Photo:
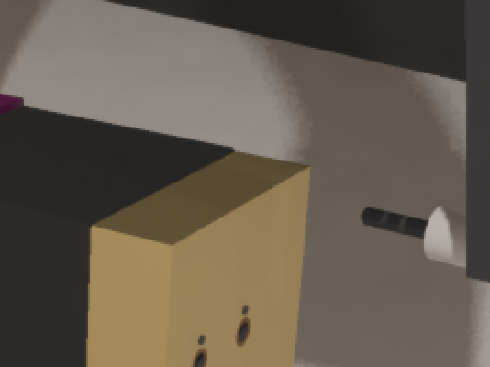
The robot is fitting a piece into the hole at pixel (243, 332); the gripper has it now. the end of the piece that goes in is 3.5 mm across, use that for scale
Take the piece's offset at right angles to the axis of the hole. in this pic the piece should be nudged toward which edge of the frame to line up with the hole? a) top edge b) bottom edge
b
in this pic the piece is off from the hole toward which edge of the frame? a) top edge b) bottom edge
a
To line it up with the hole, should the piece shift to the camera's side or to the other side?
the other side
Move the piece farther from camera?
Yes
